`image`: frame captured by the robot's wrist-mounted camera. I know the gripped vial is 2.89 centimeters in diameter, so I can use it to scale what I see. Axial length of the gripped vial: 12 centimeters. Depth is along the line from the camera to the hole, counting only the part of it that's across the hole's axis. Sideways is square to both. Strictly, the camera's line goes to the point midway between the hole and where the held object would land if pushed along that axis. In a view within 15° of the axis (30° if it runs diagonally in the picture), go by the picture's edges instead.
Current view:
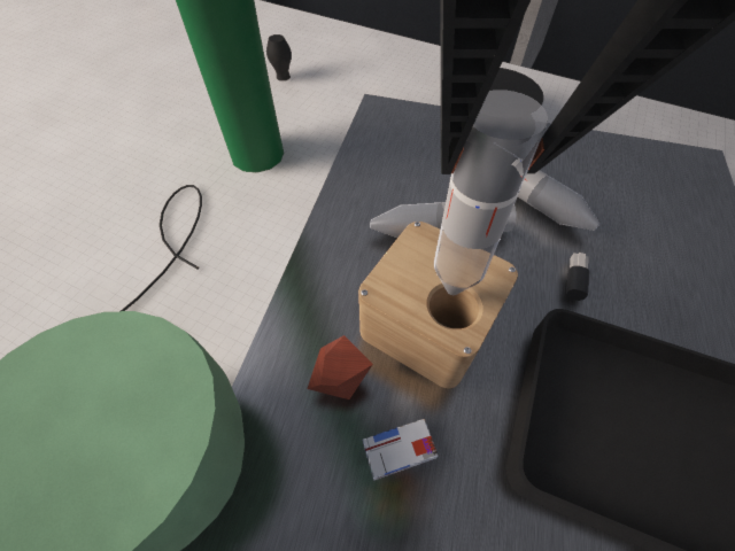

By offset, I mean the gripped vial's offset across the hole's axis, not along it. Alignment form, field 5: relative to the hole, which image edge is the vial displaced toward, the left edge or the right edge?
Left edge
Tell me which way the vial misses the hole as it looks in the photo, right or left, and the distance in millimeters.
Left, 4.0 millimeters
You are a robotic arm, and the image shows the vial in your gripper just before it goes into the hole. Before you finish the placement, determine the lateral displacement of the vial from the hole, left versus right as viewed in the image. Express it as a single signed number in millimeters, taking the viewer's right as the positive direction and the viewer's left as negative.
-4.0 mm
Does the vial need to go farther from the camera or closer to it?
Closer to the camera, by 5.0 mm.
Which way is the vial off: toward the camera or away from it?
Away from the camera, 5.0 mm.
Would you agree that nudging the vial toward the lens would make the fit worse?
No
